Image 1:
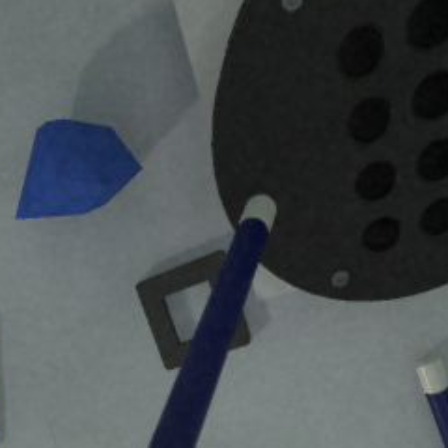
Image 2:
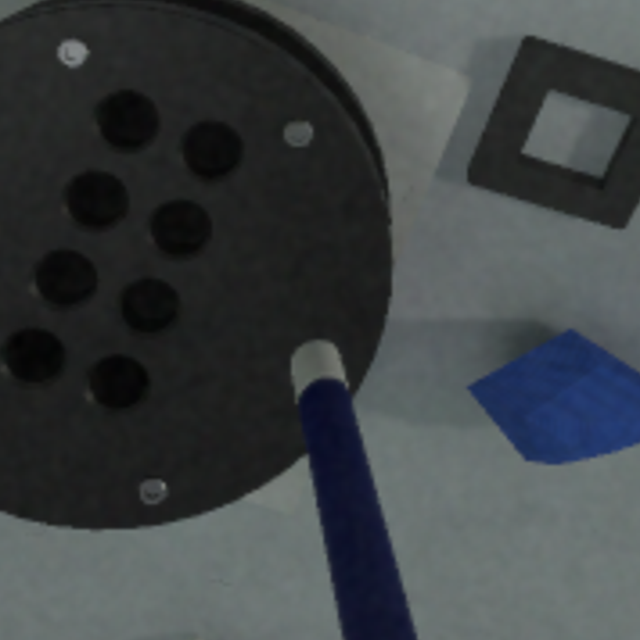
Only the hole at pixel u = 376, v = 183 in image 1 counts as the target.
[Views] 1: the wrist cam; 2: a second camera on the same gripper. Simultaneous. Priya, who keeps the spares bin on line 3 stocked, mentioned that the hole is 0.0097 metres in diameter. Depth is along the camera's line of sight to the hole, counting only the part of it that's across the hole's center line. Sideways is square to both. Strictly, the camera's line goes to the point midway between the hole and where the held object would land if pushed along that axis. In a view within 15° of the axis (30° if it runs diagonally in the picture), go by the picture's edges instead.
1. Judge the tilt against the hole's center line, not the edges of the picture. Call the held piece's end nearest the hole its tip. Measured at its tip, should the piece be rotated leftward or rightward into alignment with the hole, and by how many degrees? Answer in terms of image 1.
Leftward, 10°

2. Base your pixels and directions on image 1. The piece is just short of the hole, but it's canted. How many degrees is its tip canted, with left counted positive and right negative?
-10°

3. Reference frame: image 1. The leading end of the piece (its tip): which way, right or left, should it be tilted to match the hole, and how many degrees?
Left, 10°

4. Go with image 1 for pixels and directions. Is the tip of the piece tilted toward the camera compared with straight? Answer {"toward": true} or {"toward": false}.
{"toward": true}

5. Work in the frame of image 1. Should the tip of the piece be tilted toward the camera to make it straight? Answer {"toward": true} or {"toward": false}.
{"toward": false}

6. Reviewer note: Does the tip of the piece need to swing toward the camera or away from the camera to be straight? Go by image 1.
The tip needs to swing 2° away from the camera.

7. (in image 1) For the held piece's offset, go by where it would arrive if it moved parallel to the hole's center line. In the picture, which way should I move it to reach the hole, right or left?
right

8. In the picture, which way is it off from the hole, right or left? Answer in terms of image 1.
left
